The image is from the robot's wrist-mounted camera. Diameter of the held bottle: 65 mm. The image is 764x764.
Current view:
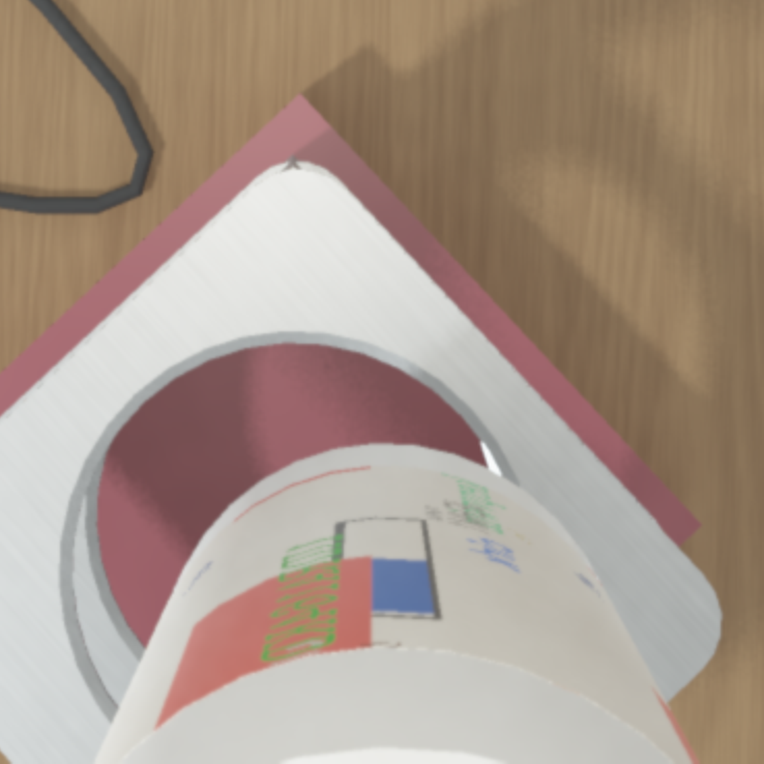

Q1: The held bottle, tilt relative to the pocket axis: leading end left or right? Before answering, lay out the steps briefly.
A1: Leading end at (389, 677)
30 mm back along its center line: (392, 743)
If it were straight, that would be at (403, 751)
The difference has a component of 10.7 px left
At about 8.04 px/mm, that's 10.7 / 8.04 = 1.3 mm
Its back end leans asin(1.3 / 30) = 2° that way, so its leading end points right
Answer: right
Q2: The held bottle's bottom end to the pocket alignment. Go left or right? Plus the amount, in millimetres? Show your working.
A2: Leading end at (389, 677), pocket at (297, 573)
Gap along the axis ≈ 25.9 mm
Pushed straight in, it lands at (380, 625)
Its miss has a component of 83.2 px right
Scale that way ≈ 6.46 px/mm
Offset = 83.2 / 6.46 = 12.9 mm
Answer: 12.9 mm left
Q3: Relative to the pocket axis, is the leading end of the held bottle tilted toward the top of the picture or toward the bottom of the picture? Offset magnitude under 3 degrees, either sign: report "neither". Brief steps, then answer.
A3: Leading end at (389, 677)
30 mm back along its center line: (392, 743)
If it were straight, that would be at (403, 751)
The difference has a component of 8.2 px toward the top of the picture
At about 8.23 px/mm, that's 8.2 / 8.23 = 1.0 mm
Its back end leans asin(1.0 / 30) = 2° that way, so its leading end points toward the bottom of the picture
Answer: neither
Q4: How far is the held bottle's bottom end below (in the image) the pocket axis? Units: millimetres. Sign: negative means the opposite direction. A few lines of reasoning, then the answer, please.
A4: Leading end at (389, 677), pocket at (297, 573)
Gap along the axis ≈ 25.9 mm
Pushed straight in, it lands at (380, 625)
Its miss has a component of 51.0 px toward the bottom of the picture
Scale that way ≈ 6.58 px/mm
Offset = 51.0 / 6.58 = 7.8 mm
Answer: 7.8
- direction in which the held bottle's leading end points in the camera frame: [0.09, 0.10, 0.99]
